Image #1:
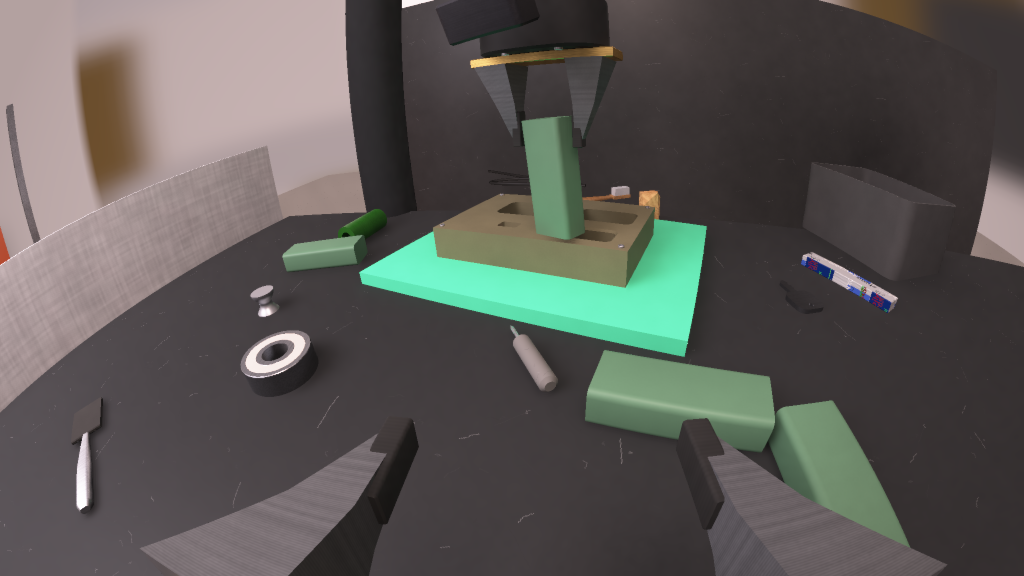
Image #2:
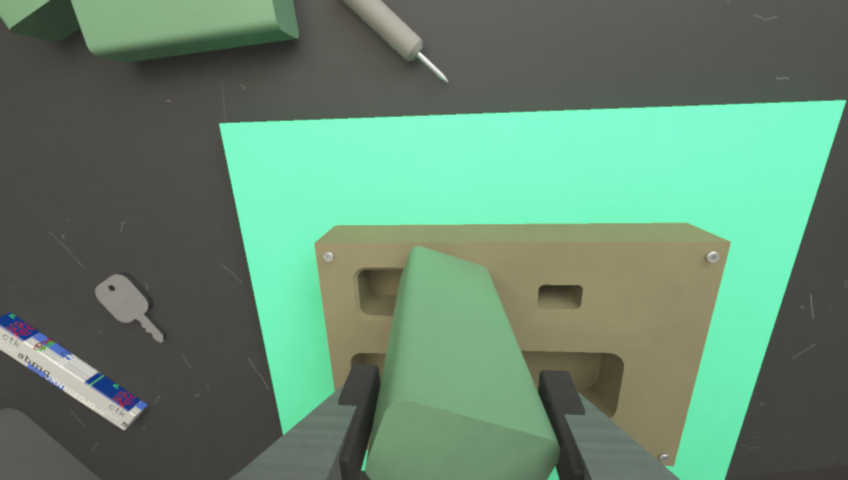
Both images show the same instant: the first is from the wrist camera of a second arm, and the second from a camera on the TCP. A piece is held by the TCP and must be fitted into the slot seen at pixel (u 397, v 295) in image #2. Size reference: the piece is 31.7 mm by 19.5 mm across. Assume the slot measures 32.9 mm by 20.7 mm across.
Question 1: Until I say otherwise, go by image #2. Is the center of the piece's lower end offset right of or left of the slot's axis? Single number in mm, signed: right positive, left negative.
+16
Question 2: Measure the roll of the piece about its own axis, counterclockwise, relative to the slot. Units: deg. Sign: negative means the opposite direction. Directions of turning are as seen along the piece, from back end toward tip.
-20
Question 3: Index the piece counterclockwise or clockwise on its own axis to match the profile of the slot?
Counterclockwise
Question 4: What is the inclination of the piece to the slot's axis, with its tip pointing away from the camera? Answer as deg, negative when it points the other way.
+1
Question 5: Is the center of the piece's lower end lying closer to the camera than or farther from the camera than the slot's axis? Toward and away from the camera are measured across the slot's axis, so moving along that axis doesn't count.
Closer
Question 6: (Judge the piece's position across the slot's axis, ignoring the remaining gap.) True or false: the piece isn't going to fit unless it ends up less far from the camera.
False
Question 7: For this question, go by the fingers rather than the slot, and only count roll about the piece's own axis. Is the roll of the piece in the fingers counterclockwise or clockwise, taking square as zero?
Clockwise
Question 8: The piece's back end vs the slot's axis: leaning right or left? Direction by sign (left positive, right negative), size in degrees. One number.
-4
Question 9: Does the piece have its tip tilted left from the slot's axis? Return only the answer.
Yes
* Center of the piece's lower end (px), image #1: (560,232)
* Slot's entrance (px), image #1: (589,233)
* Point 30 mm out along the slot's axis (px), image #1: (589,190)
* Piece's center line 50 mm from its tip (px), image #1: (552,159)
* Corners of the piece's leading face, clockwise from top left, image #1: (534,233), (553,225), (587,231), (568,240)
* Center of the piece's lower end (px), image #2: (443,278)
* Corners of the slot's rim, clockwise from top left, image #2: (355,271), (438,271), (439,318), (360,317)
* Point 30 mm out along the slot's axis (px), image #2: (383,338)
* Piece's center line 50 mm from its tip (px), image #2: (451,361)
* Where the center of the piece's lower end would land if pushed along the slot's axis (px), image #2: (443,277)
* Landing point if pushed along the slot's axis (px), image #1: (560,234)
